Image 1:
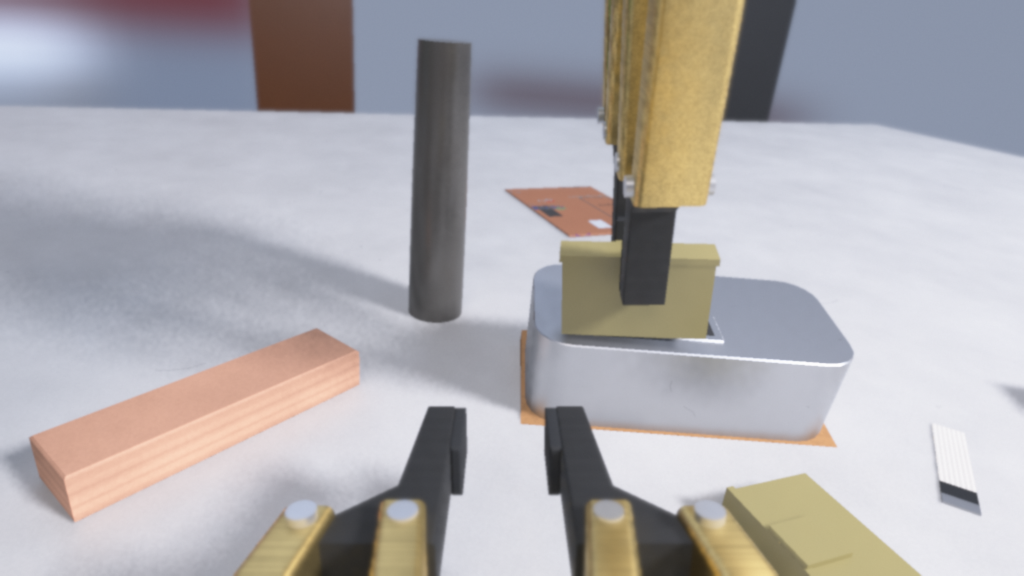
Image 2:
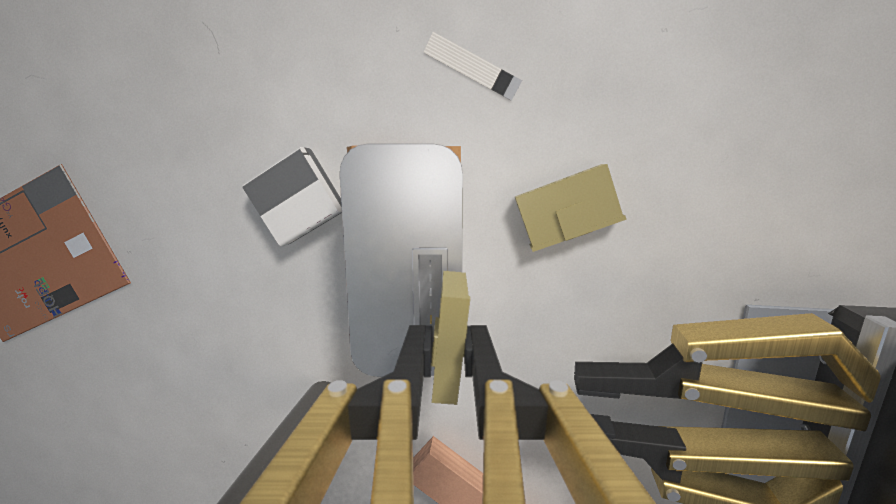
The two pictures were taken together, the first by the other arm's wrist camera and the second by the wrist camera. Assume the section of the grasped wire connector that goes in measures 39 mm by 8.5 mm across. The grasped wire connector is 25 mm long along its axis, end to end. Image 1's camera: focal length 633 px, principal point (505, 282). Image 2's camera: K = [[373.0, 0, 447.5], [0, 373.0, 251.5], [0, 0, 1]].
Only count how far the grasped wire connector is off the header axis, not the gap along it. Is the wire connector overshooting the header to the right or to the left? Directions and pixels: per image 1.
left

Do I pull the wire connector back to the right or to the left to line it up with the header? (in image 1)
right

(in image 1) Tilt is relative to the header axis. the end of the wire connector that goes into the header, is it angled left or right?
right

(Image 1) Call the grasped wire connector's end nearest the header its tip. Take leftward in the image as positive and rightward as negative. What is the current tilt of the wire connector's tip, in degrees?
-7°

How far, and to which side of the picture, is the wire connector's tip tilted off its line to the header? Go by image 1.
7° to the right

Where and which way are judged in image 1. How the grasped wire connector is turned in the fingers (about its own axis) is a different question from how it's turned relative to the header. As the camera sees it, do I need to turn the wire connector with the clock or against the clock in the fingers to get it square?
against

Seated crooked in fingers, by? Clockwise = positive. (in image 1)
+5°

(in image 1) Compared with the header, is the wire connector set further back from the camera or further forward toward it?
Further forward

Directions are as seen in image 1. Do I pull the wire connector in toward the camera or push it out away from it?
Push it out away from the camera, 8.6 mm.

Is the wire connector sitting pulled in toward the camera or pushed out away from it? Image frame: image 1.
Pulled in toward the camera, 8.6 mm.

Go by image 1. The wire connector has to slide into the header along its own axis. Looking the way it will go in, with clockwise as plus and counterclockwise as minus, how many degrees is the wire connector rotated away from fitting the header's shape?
+5°

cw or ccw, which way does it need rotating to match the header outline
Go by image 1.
ccw
